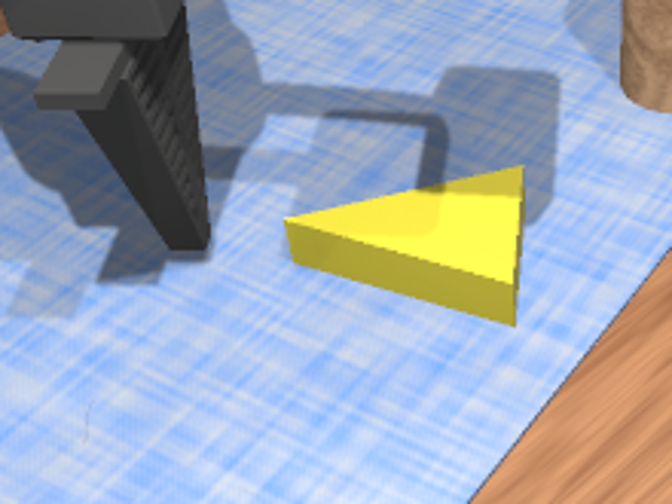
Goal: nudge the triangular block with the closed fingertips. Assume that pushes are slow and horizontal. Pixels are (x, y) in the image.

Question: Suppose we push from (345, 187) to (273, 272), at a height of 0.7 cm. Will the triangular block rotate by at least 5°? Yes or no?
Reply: Yes
